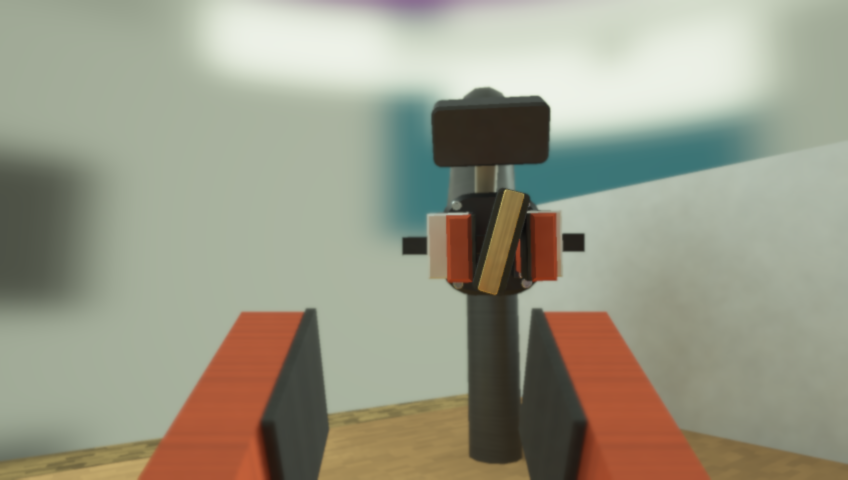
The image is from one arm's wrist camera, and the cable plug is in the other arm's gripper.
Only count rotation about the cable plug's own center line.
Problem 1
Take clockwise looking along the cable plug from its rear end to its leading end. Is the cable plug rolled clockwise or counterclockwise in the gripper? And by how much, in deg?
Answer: Counterclockwise, 16.4°
